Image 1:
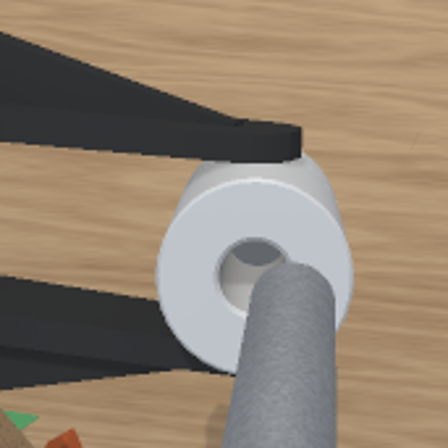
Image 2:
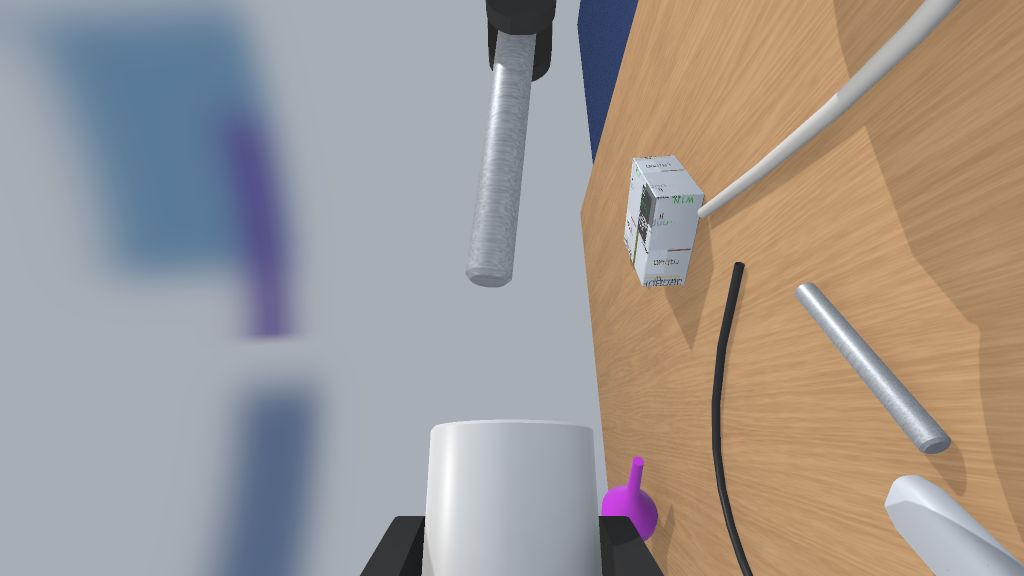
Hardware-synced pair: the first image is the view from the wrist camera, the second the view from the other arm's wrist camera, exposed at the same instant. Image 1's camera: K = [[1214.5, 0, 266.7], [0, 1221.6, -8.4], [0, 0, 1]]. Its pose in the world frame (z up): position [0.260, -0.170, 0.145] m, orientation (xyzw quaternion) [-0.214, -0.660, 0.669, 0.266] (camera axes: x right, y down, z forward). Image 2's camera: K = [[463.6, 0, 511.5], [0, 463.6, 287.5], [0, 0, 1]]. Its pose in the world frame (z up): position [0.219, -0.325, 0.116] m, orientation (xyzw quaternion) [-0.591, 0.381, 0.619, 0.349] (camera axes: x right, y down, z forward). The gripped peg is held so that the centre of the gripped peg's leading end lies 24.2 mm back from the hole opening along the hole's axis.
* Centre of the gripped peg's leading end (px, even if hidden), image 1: (293, 300)
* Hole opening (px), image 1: (254, 278)
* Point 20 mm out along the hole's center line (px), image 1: (251, 329)
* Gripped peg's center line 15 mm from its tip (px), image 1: (287, 366)
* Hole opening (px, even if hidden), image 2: (511, 428)
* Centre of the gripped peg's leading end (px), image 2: (488, 281)
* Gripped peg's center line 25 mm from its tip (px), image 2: (502, 156)
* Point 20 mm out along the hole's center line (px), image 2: (511, 296)
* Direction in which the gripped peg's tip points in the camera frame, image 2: [-0.09, 0.94, -0.33]
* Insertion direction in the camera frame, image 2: [0.00, 0.93, -0.38]
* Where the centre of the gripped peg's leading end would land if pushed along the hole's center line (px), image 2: (484, 430)
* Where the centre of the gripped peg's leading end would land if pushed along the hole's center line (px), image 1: (289, 243)
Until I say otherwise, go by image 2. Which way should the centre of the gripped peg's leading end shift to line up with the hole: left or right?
Right
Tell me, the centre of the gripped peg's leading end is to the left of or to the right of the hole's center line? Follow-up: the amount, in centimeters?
0.39 cm left
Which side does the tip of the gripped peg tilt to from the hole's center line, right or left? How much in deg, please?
5 degrees left
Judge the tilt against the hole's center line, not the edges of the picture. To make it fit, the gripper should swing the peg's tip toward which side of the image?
Right
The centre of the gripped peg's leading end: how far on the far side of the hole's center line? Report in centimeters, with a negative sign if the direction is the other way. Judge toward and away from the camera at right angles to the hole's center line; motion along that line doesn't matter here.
+0.40
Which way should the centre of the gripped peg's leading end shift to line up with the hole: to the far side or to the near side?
Near side
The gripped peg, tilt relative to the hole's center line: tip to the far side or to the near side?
Far side
